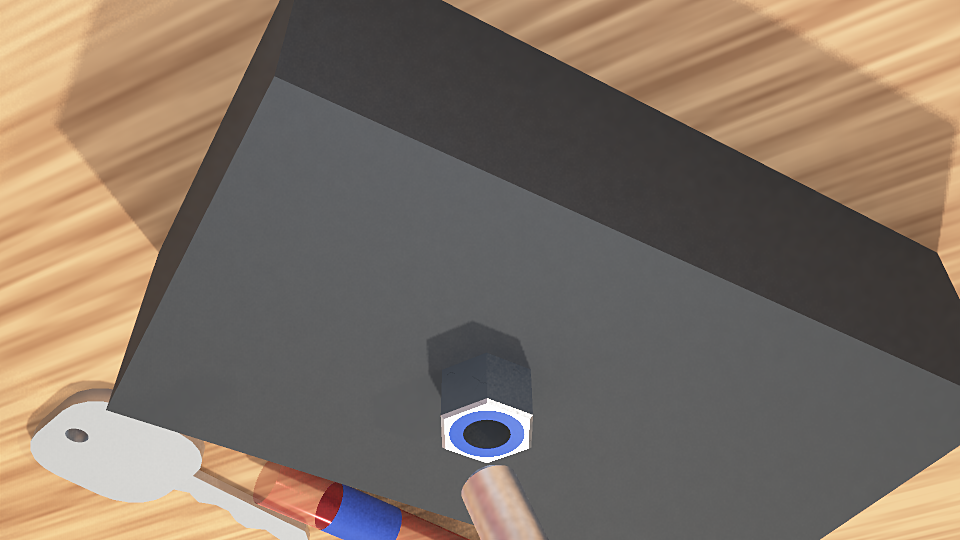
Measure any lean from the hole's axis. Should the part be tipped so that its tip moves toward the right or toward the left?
Its tip should move toward the right.
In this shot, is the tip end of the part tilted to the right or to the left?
It's tilted to the left.
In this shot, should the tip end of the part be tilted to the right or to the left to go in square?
It should be tilted to the right.
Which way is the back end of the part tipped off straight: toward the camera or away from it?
The back end is tipped toward the camera.
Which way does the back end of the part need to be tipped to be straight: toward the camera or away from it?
The back end needs to be tipped away from the camera.
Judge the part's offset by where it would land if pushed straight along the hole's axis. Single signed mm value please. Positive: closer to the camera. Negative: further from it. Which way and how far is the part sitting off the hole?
18.1
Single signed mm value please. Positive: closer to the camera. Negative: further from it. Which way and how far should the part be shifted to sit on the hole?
-18.1
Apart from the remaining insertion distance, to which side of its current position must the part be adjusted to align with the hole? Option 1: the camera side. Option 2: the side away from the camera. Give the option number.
2
